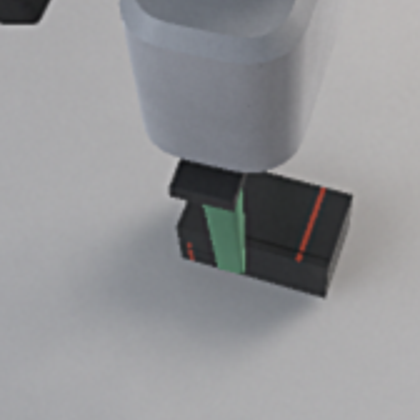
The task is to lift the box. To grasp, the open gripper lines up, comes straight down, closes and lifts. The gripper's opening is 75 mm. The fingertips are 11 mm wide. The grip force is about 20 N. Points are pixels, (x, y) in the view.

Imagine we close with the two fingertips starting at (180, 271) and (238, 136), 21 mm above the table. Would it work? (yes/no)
yes
